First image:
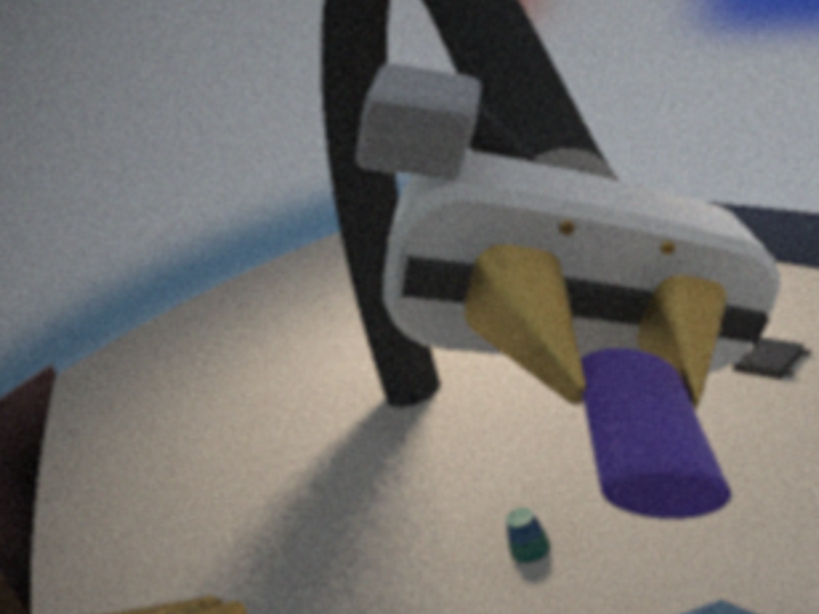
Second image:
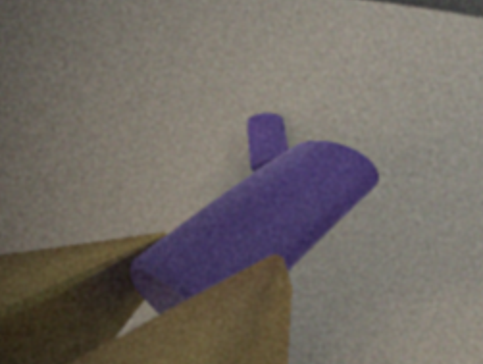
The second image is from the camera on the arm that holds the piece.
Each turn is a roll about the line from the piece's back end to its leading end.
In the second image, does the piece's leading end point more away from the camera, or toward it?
away
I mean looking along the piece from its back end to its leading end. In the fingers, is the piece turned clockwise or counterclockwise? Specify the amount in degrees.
0°
